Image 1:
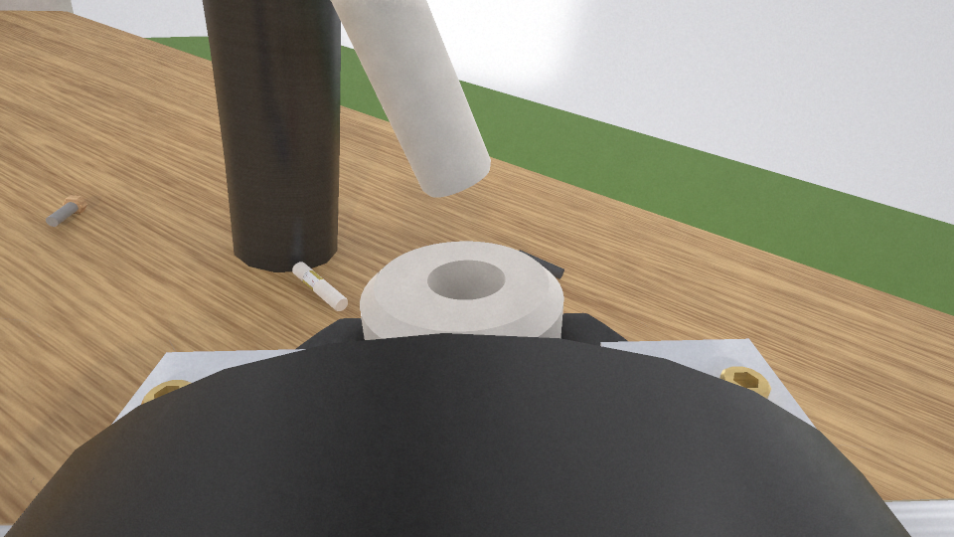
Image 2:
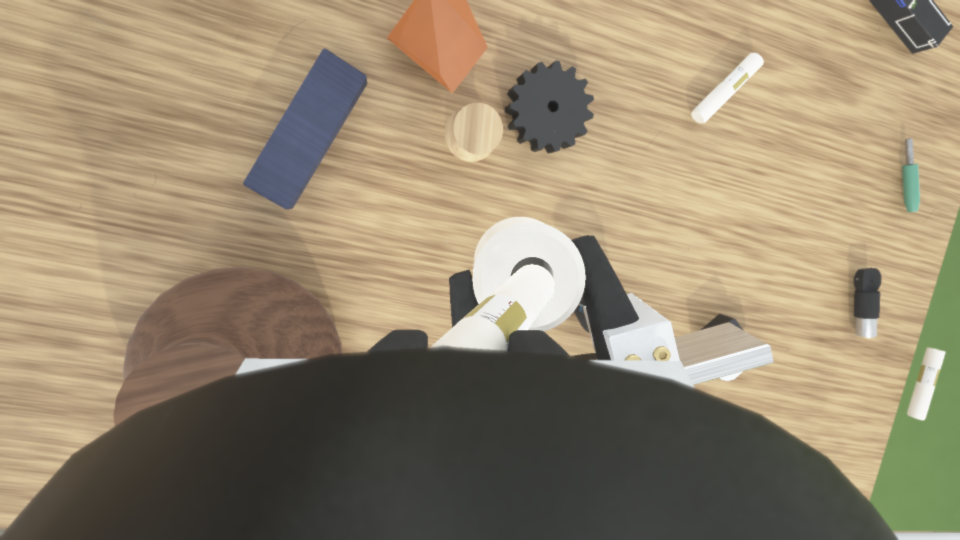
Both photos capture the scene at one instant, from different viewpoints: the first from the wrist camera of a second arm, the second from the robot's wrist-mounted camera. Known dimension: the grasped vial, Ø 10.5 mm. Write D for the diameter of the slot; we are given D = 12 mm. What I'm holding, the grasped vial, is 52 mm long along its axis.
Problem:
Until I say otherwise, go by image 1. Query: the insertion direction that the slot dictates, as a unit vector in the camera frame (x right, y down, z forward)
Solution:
[0.01, 0.87, 0.49]
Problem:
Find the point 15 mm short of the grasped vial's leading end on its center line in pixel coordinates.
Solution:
x=412, y=76
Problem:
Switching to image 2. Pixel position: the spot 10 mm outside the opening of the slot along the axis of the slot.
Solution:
x=536, y=285
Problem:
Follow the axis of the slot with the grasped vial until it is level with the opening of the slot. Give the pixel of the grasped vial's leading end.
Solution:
x=528, y=274
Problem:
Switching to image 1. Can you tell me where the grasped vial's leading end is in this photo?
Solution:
x=458, y=180
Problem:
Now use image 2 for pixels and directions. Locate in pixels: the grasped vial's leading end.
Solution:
x=534, y=284
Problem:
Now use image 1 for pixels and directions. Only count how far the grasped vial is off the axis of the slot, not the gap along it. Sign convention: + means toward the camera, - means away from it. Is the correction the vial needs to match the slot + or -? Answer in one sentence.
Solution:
The correction is +.
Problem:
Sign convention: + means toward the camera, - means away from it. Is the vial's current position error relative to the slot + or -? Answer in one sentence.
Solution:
The error is -.
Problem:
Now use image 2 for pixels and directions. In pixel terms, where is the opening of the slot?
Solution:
x=532, y=278
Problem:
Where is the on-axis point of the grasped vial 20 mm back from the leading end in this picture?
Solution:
x=510, y=310
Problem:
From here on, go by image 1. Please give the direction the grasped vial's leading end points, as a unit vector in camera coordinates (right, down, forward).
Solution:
[0.37, 0.80, 0.46]
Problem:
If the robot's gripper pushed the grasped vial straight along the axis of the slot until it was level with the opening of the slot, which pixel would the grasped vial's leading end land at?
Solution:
x=461, y=274
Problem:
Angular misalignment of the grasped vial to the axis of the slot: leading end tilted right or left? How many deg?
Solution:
21° right
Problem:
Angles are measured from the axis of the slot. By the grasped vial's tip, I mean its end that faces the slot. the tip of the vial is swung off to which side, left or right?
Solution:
right
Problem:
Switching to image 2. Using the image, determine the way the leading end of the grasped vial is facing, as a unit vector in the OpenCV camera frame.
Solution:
[0.34, -0.24, 0.91]
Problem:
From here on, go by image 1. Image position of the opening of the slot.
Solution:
x=466, y=278
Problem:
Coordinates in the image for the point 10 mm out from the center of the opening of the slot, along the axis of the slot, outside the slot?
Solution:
x=464, y=218
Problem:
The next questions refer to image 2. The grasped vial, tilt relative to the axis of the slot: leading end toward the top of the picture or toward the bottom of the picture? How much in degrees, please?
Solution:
6° up
